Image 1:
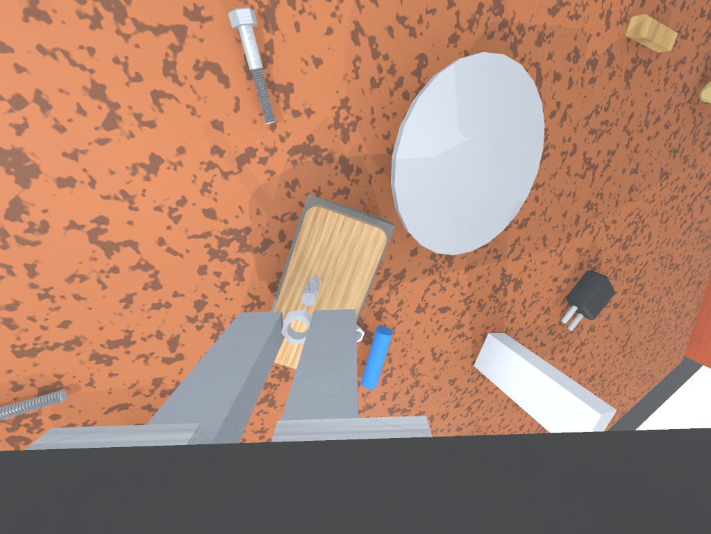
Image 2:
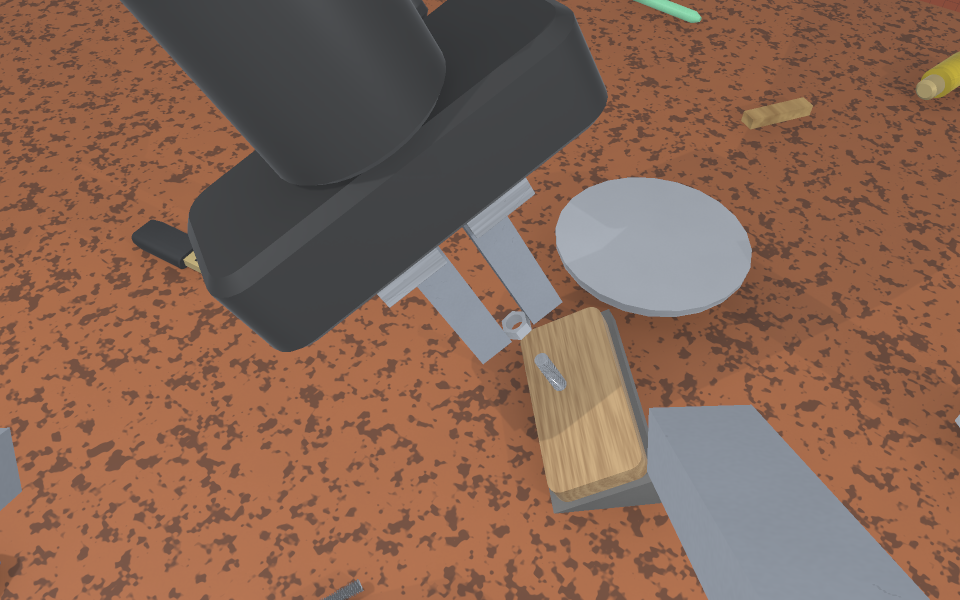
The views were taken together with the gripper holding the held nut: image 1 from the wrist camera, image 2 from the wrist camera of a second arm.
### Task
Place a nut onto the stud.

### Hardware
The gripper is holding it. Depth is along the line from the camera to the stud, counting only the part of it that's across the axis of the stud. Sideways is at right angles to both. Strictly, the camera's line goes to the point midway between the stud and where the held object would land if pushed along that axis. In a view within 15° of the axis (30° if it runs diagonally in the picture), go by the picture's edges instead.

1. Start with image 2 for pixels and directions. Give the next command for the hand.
It's lined up and straight, so push it straight on.
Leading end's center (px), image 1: [300, 323]
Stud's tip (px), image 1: [308, 299]
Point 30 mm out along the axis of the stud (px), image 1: [295, 334]
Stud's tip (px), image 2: [540, 358]
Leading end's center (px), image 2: [519, 329]
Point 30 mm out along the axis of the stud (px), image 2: [510, 317]
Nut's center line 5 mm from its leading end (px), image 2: [514, 322]
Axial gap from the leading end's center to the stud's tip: 21.8 mm
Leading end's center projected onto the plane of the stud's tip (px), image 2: [541, 358]
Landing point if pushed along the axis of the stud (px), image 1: [308, 299]
